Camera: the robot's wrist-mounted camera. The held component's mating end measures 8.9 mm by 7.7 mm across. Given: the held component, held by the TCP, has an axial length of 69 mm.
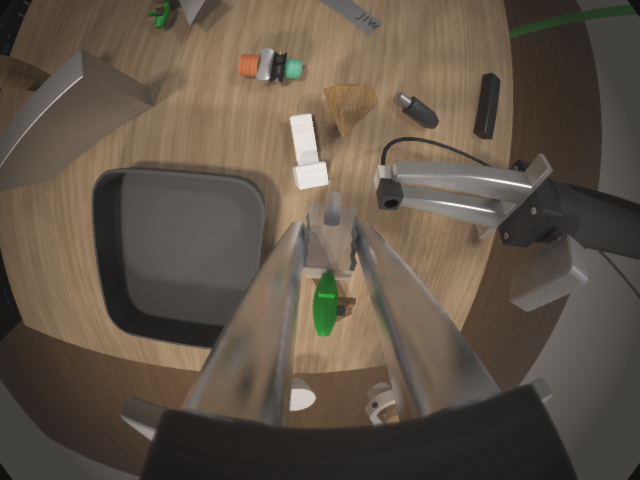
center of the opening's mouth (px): (391, 203)
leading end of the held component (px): (333, 195)
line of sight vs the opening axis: 56°
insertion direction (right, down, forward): [-0.01, -0.89, 0.46]
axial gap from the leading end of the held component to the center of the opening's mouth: 1 mm
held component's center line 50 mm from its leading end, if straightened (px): (337, 290)
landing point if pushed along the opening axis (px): (333, 193)
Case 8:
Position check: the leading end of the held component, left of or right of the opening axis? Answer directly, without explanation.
left
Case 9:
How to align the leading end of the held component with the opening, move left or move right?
right
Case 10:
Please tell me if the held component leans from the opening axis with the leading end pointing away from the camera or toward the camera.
toward
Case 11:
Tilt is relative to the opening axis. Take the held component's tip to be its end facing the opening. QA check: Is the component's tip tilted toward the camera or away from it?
The tip is tilted 6° toward the camera.
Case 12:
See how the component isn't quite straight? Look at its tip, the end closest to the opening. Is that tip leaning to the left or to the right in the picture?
Right
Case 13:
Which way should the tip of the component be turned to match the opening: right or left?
Left
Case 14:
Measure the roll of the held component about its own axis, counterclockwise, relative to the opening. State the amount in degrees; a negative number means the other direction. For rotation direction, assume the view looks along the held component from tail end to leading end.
1
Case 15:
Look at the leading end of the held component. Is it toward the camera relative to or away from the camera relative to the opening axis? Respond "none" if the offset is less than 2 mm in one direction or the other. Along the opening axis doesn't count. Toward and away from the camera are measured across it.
toward
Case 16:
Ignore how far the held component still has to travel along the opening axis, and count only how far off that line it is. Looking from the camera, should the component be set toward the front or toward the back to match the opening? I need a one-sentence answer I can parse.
It should be set toward the back.
